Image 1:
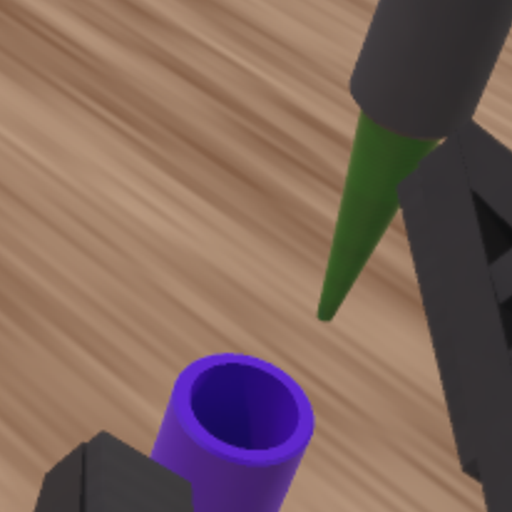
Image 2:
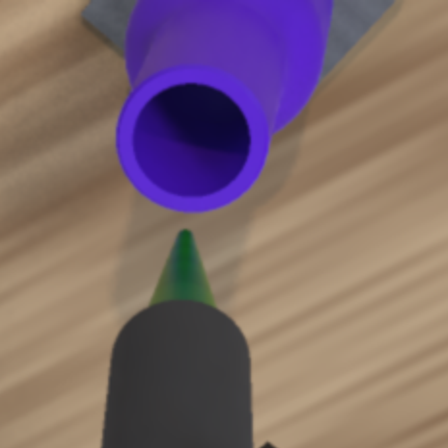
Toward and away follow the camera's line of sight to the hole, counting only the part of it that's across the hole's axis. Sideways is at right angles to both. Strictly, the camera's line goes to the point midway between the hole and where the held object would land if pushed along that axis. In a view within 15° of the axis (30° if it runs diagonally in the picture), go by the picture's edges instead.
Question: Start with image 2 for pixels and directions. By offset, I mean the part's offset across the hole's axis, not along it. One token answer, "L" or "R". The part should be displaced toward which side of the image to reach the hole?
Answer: L
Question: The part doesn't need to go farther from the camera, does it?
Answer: No, it doesn't.
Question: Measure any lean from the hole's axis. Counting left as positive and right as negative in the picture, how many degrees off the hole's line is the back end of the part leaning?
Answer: -6.0°
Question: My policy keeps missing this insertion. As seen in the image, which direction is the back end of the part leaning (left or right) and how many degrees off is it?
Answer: Right, 6.0 degrees
